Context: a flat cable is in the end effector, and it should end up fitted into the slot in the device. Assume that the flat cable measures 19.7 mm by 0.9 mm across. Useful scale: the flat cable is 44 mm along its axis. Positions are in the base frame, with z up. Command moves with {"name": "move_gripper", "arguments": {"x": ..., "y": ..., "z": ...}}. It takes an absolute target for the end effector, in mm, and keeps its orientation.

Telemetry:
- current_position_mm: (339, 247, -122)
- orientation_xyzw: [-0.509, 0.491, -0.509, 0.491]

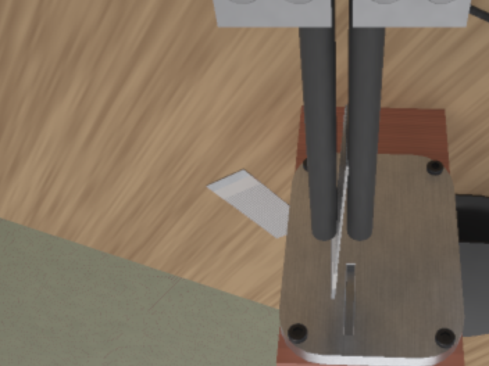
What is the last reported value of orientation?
[-0.509, 0.491, -0.509, 0.491]
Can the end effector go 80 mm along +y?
{"name": "move_gripper", "arguments": {"x": 339, "y": 327, "z": -122}}
